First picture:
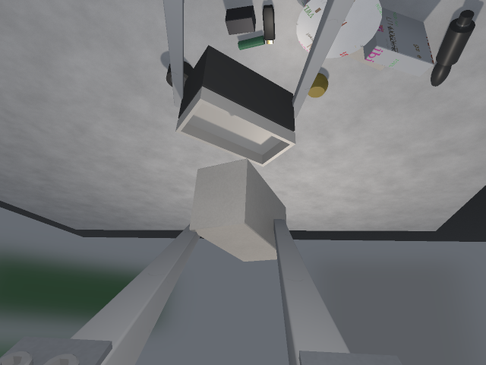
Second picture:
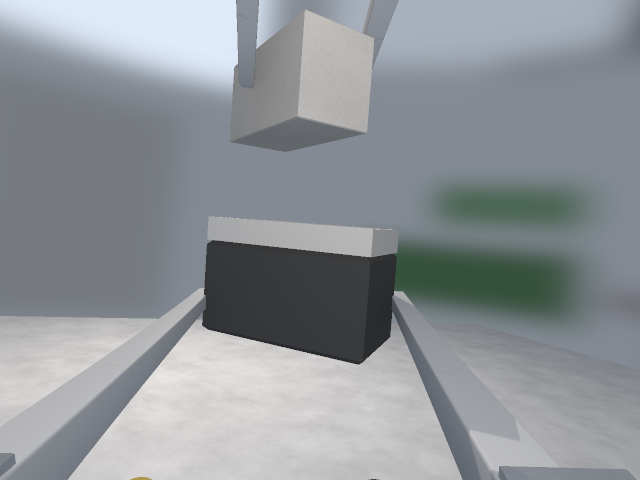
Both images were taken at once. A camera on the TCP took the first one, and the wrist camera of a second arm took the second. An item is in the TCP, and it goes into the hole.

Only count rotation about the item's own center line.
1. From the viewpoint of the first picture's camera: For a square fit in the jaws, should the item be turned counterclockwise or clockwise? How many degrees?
Clockwise, 22 degrees

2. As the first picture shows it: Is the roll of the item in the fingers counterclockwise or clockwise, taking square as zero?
Counterclockwise

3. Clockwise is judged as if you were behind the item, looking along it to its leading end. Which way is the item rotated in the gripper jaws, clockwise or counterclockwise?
Counterclockwise
